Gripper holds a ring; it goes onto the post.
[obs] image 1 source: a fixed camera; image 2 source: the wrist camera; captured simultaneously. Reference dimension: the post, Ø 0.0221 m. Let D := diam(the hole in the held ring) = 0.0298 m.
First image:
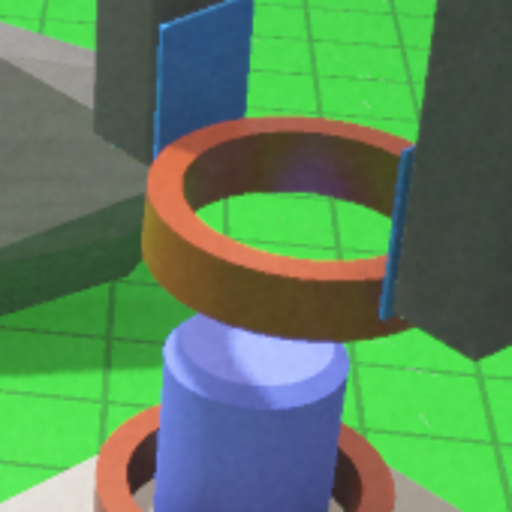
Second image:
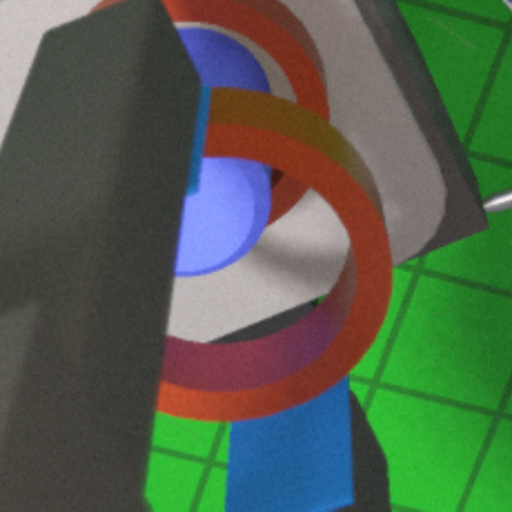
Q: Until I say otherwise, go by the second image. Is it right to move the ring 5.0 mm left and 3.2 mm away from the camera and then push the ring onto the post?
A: Not yet. Swing the ring's tail end 2 degrees left, pivoting on its leading end. Then make that move, and slide it straight on.
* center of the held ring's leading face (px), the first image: [299, 255]
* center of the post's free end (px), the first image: [257, 342]
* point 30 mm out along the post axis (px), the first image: [280, 123]
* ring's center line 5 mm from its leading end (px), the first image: [305, 219]
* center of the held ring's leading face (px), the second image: [219, 233]
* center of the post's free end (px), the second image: [179, 207]
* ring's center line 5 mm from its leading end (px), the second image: [219, 258]
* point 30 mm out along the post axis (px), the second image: [161, 361]
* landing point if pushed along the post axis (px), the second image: [222, 187]
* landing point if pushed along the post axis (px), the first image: [291, 325]

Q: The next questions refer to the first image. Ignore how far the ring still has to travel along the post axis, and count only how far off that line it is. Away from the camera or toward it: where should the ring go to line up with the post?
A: Toward it

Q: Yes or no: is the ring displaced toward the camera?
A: No
